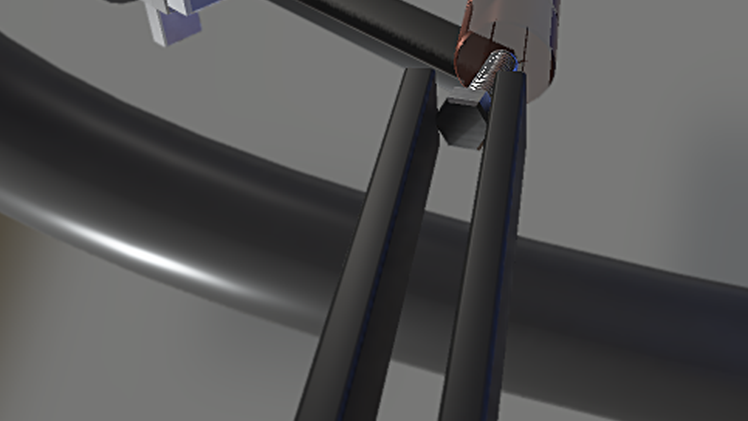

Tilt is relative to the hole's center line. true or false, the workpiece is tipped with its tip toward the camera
false
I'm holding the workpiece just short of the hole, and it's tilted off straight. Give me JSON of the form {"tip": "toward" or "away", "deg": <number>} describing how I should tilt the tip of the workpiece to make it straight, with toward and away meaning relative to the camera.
{"tip": "toward", "deg": 5}
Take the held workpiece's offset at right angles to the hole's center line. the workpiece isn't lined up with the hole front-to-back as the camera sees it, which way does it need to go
back, away from the camera
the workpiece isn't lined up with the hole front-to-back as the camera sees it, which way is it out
forward, toward the camera
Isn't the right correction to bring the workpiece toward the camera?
No
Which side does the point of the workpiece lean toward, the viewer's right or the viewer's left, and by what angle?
The viewer's right, 12°
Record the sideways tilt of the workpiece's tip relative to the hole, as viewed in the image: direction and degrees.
Right, 12°
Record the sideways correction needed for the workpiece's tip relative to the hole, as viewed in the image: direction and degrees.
Left, 12°
